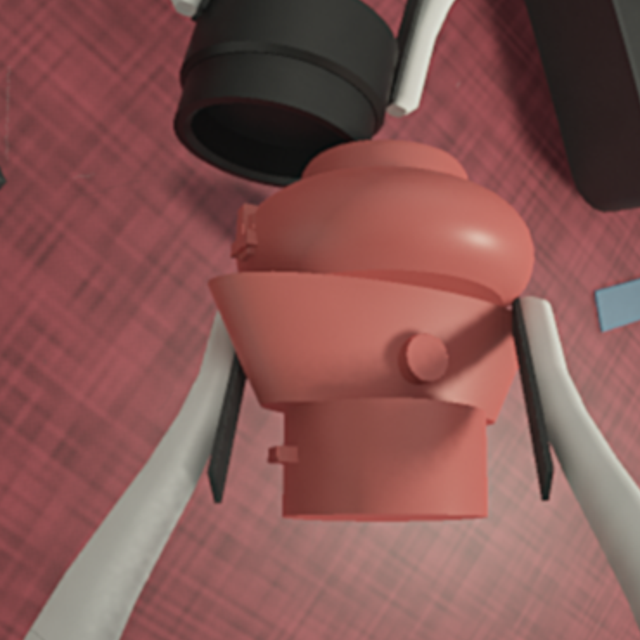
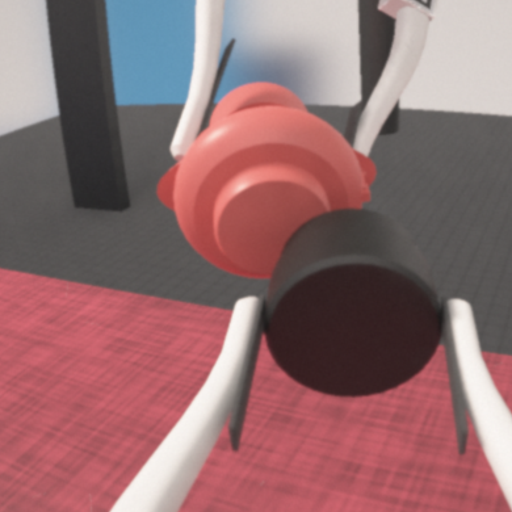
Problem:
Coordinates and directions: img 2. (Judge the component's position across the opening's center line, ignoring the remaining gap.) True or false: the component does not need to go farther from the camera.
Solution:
False
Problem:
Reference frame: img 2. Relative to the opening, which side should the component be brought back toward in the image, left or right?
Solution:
Right
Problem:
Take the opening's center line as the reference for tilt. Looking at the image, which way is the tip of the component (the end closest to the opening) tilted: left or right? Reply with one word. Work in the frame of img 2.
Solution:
right
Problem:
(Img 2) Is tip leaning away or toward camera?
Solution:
away
